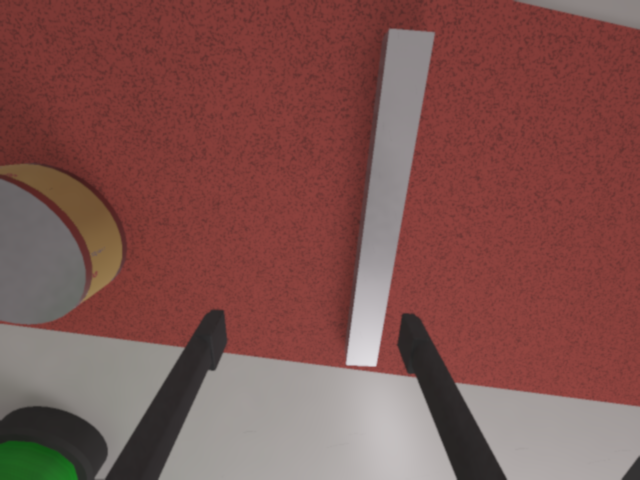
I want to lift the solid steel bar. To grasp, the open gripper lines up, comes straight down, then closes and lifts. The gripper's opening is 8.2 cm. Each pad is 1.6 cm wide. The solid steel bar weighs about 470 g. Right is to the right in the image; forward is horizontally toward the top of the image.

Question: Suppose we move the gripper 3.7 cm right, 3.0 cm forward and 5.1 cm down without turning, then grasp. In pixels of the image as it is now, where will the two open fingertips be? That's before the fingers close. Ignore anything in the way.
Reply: [306, 229] and [442, 233]

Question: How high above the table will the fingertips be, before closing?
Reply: 0.7 cm

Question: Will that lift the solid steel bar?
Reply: Yes

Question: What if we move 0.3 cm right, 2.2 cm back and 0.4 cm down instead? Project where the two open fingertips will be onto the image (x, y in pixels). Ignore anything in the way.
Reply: [240, 355] and [398, 358]

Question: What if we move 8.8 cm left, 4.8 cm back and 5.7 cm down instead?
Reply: [134, 330] and [249, 332]

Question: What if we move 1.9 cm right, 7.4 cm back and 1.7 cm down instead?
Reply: [279, 407] and [411, 409]

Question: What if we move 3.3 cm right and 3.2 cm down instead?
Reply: [300, 290] and [441, 293]
